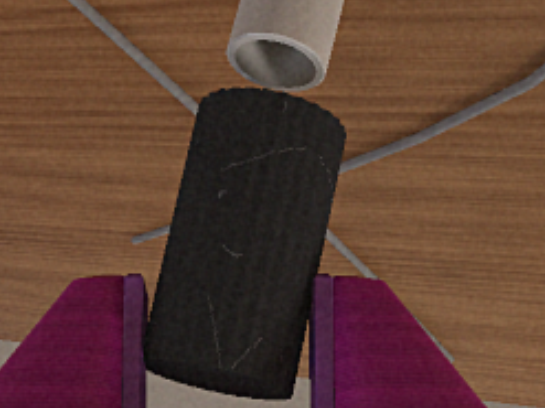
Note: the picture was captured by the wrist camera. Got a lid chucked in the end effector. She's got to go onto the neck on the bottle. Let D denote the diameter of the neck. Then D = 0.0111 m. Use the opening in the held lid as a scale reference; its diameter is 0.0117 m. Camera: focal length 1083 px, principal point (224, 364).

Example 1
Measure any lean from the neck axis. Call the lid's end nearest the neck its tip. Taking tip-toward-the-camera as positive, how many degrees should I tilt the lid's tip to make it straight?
-5 degrees
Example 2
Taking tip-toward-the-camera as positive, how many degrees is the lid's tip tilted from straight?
5 degrees
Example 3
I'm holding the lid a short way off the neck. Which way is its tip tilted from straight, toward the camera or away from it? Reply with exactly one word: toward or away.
toward
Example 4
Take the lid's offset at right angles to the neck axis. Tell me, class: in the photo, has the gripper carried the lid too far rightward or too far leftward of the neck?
It has carried it too far rightward.
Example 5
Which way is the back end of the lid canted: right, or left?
It's canted right.
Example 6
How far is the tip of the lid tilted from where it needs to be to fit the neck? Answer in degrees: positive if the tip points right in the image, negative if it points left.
-2°
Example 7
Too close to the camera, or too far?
Too far.
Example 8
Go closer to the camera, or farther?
Closer.
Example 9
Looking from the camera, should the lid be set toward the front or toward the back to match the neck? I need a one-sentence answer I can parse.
It should be set toward the front.
